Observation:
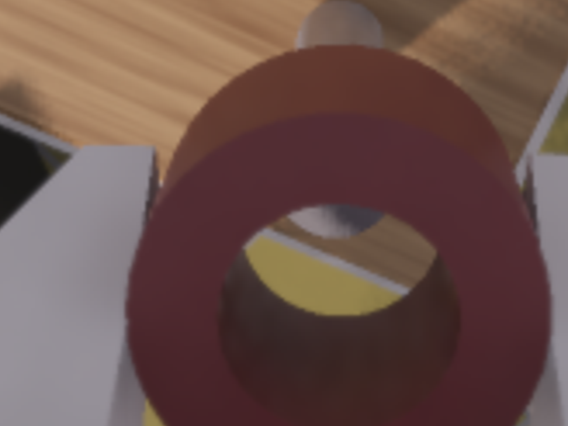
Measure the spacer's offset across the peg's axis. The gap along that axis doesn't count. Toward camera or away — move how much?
1 mm toward the camera.
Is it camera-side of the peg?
No.
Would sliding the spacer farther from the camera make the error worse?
Yes
